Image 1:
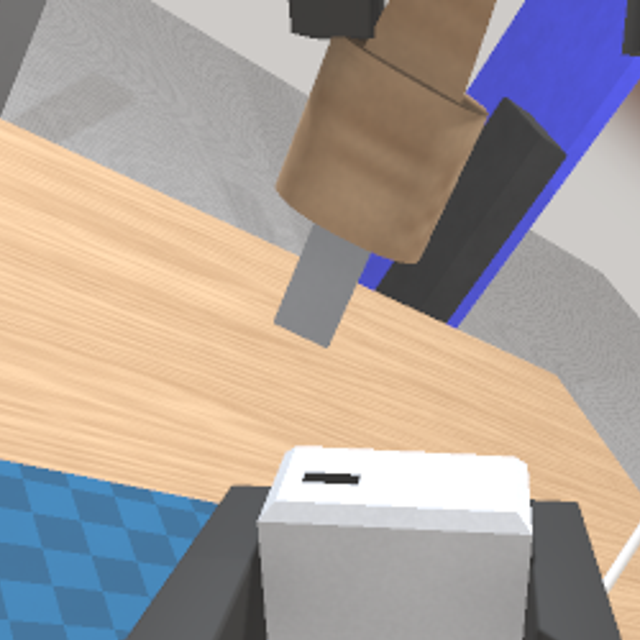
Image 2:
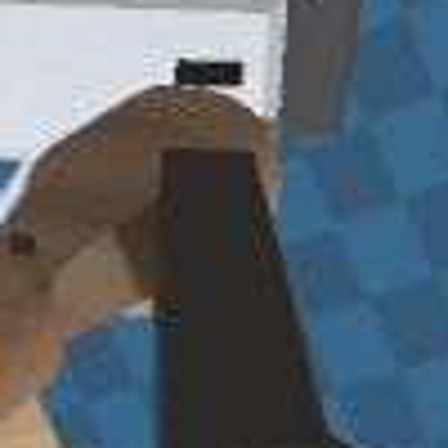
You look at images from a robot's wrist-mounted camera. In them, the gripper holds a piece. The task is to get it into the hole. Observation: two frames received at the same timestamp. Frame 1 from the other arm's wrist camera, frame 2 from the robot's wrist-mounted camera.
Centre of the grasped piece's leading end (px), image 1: (301, 332)
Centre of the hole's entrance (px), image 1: (331, 478)
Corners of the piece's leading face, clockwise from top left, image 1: (275, 316), (329, 341), (327, 349), (272, 323)
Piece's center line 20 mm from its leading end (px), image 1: (380, 150)
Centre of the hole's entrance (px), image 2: (209, 73)
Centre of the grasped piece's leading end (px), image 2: (247, 127)
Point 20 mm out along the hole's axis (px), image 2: (218, 139)
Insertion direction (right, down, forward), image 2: [0.02, -0.45, 0.89]
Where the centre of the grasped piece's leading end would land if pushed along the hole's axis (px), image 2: (236, 72)
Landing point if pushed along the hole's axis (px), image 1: (308, 478)
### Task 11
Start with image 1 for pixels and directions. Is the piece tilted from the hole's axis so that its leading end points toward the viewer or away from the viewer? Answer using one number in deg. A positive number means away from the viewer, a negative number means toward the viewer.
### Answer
4
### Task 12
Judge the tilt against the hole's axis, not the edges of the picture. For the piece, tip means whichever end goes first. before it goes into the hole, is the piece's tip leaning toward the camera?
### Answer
no
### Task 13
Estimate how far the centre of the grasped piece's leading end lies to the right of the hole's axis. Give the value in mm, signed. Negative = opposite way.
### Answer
-2.6
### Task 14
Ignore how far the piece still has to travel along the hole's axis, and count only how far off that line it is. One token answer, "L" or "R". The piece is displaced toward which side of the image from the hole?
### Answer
L
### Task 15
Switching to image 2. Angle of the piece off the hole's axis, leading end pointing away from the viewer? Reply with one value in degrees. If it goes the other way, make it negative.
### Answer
6
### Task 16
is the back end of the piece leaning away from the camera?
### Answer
no
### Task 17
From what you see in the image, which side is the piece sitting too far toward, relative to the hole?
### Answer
The right
